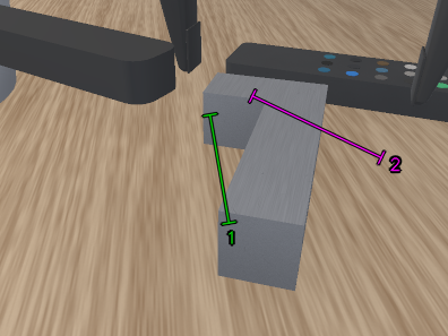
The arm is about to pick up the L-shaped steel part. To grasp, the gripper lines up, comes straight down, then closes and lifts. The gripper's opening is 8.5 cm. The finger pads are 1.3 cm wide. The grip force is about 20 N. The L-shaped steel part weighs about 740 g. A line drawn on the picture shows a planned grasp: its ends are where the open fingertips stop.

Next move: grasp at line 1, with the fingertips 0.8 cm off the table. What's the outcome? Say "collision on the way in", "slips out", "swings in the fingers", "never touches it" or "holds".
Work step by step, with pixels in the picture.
Open fingertips: (210, 114) and (228, 223)
Way in: a finger hits the L-shaped steel part at (213, 78).
Answer: collision on the way in
